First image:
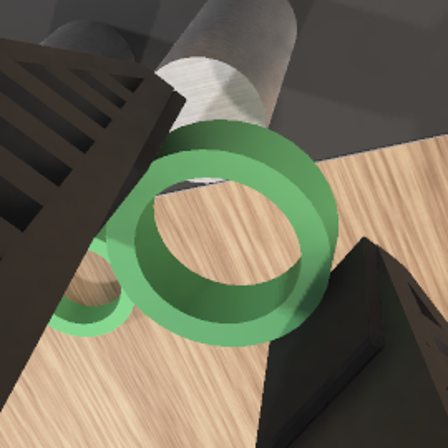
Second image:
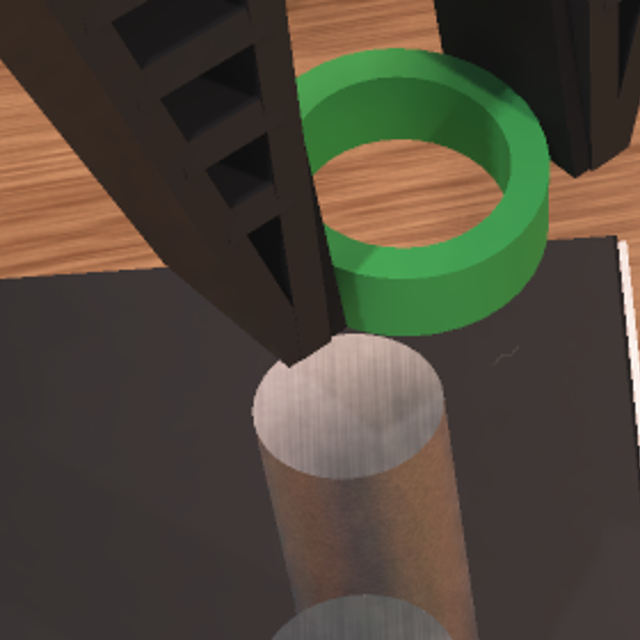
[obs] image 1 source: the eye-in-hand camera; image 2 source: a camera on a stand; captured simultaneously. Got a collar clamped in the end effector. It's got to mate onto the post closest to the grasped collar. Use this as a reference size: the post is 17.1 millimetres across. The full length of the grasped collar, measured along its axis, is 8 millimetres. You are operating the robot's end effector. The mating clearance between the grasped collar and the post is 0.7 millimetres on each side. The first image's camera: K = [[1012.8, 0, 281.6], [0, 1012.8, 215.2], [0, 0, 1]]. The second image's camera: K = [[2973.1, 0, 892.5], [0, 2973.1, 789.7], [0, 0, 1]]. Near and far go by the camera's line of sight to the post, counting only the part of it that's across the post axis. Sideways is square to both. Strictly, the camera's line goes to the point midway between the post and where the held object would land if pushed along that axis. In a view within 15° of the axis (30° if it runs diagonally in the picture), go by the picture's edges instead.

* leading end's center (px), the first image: (231, 217)
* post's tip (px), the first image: (200, 121)
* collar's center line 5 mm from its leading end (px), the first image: (222, 239)
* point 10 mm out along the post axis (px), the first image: (187, 148)
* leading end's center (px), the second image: (403, 222)
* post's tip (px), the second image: (348, 405)
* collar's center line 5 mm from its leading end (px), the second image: (401, 184)
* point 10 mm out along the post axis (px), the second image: (334, 329)
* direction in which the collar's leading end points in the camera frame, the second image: [-0.12, 0.48, 0.87]
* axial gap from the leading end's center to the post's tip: 17.7 mm
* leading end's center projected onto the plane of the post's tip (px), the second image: (423, 359)
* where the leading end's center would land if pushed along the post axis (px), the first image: (249, 163)

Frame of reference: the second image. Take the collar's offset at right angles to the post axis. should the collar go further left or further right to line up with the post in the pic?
further left

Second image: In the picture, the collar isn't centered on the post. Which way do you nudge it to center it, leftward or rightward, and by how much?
Leftward, 7.3 mm

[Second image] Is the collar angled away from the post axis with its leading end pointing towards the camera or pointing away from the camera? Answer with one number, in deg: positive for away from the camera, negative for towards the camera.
+5

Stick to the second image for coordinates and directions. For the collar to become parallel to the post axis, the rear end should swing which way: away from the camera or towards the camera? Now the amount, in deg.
away, 5°

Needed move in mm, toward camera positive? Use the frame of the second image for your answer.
4.1 mm

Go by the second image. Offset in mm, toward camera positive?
-4.1 mm

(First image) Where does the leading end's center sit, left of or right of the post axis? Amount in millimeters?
right, 8.0 mm

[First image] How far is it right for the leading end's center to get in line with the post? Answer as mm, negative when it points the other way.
-8.0
